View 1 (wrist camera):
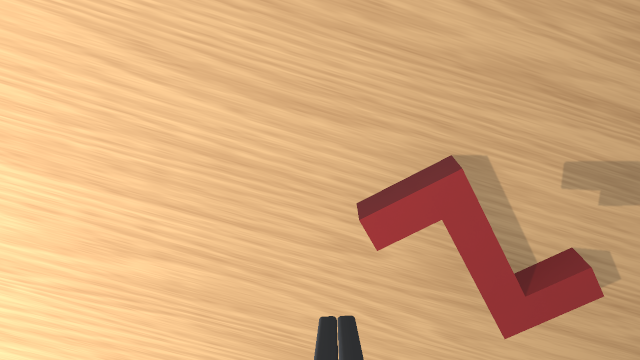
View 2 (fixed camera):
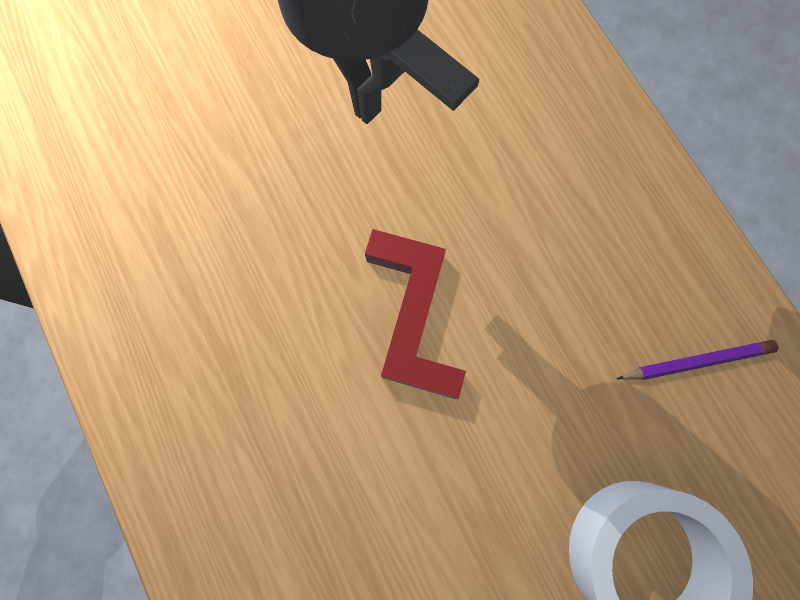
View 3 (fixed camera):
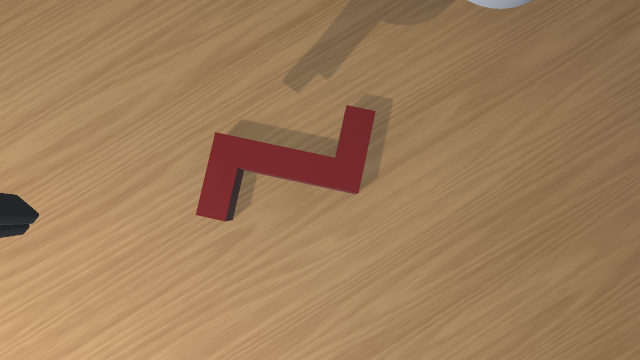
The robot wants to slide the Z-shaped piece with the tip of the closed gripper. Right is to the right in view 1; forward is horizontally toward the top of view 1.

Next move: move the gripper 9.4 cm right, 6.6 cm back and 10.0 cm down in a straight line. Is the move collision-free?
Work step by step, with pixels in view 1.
Path of the gripper's tip: (337, 334) to (516, 322)
Height above the table: 14.9 cm to 4.9 cm
Nothing is in the way.
Answer: Yes.
